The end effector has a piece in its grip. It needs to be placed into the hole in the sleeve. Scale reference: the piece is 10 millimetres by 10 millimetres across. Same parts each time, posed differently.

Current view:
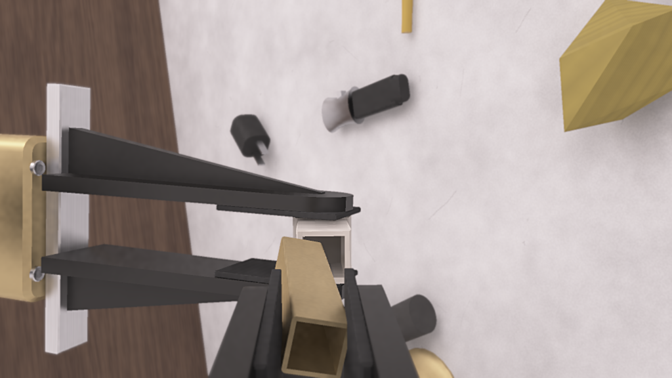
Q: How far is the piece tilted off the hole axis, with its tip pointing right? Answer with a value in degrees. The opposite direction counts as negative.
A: -4.9

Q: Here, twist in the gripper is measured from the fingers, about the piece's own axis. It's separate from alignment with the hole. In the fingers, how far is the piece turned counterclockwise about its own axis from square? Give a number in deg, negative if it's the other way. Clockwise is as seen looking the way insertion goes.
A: -12.1
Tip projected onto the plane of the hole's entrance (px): (298, 256)
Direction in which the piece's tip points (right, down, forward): [-0.13, -0.18, 0.97]

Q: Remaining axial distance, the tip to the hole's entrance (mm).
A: Hard to tell from nearly end-on: roughly 0 to 12 mm. A look from the side would settle it.

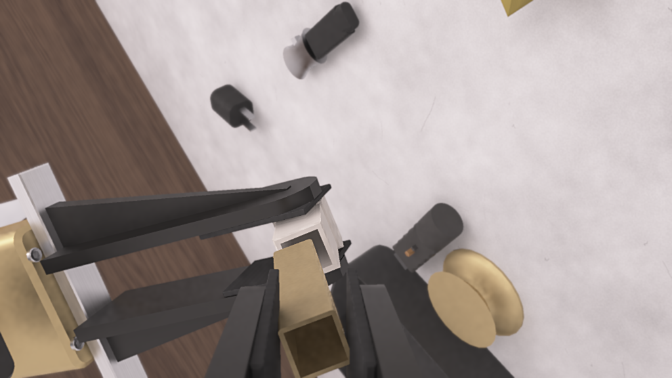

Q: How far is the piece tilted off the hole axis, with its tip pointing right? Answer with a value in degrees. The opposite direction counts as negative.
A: -4.4

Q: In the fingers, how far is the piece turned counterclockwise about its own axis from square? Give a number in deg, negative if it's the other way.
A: 19.0
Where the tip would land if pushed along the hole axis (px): (299, 251)
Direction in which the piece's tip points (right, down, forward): [-0.13, -0.15, 0.98]
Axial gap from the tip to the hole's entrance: 10.4 mm

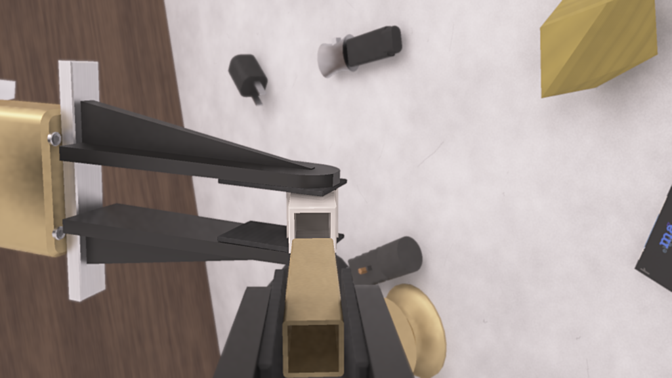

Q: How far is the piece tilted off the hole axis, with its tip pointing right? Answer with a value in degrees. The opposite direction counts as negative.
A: 0.0

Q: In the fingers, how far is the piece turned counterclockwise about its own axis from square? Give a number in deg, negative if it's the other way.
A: 0.0
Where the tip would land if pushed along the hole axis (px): (312, 230)
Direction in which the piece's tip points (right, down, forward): [-0.05, -0.19, 0.98]

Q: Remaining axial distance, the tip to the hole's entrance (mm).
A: Hard to tell from nearly end-on: roughly 18 to 36 mm. A look from the side would settle it.

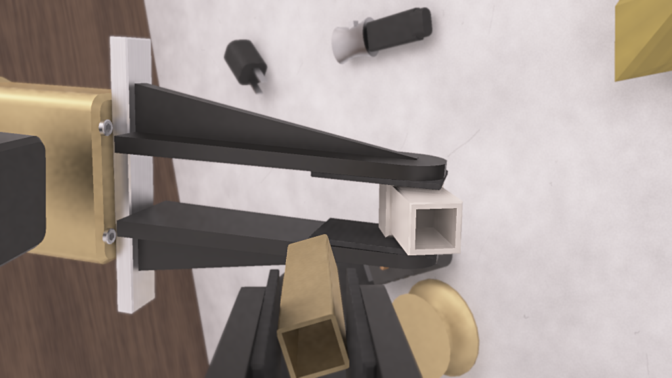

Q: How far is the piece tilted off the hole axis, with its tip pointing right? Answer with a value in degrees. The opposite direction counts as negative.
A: 4.5

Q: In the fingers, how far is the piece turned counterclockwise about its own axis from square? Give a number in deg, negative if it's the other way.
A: 16.0
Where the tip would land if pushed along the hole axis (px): (312, 255)
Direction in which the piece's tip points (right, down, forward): [-0.05, -0.19, 0.98]
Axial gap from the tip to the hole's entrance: 1.9 mm

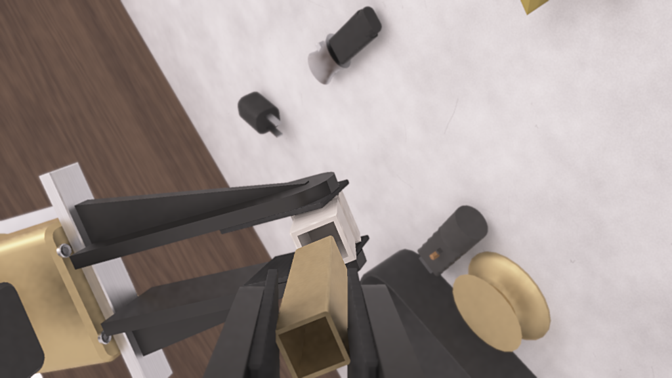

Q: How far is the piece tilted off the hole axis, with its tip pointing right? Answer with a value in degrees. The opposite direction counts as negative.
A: 0.0

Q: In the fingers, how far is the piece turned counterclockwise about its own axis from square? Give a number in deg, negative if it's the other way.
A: 22.7
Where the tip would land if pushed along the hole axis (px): (322, 246)
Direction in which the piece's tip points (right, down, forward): [0.00, -0.17, 0.99]
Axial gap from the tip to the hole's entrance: 13.3 mm

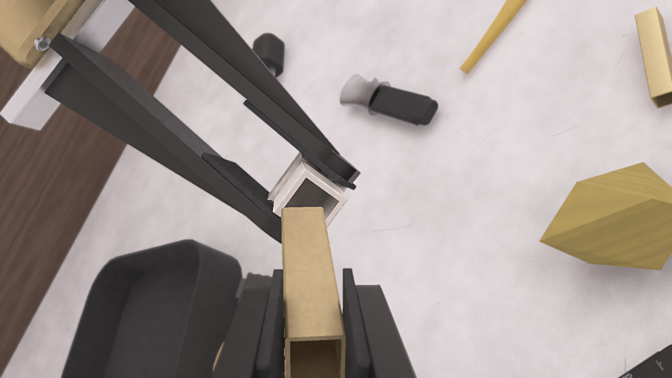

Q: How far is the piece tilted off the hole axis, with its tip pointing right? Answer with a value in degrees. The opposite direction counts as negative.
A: -1.0

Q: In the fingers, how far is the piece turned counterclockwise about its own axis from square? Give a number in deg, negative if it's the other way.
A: -0.7
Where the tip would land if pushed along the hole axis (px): (301, 219)
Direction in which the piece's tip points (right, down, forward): [-0.10, -0.40, 0.91]

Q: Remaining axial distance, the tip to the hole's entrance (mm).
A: Hard to tell from nearly end-on: roughly 1 to 18 mm. A look from the side would settle it.

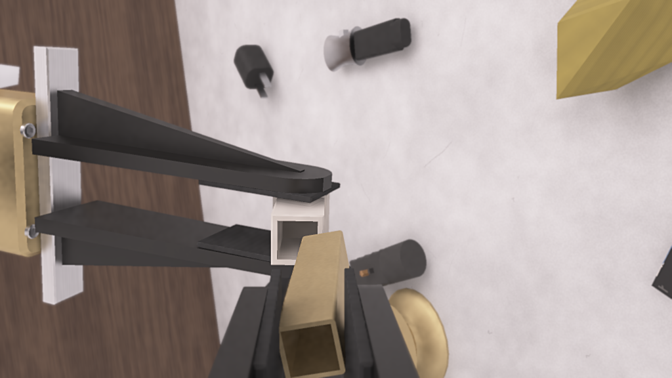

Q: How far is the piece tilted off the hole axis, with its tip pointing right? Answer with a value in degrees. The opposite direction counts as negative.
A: 2.7

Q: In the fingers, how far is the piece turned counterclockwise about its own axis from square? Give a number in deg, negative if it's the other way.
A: 10.8
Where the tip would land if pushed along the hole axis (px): (325, 240)
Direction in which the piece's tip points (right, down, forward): [0.03, -0.22, 0.97]
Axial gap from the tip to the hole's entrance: 10.2 mm

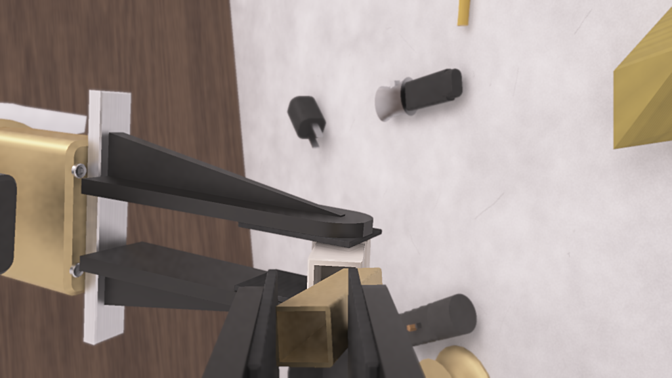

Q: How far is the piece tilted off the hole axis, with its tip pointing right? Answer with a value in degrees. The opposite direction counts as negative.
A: 10.9

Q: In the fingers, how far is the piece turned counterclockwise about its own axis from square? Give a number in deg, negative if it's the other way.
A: 2.9
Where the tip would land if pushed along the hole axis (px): (362, 284)
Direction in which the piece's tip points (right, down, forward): [0.24, 0.00, 0.97]
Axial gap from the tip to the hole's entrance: 3.7 mm
